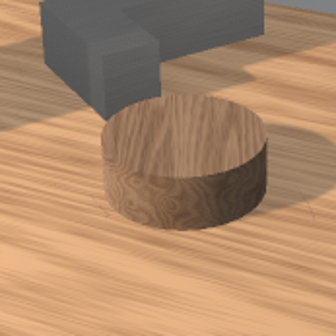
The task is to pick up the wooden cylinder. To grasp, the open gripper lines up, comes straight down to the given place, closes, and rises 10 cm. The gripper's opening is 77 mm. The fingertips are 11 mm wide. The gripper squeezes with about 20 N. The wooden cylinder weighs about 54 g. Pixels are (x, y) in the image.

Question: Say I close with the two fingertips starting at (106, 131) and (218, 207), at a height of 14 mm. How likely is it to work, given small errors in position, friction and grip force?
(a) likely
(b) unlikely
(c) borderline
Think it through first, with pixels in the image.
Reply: Way in: clear.
The fingers overlap it by 11 mm from their tips.
Width at the pads: 65 mm
Once gripped, the pads press on it about 15° from head-on.
Weight: about 54 g
Center of mass: (184, 160), 13 mm horizontally from the middle of where it's gripped
The pads can hold that.
Answer: a
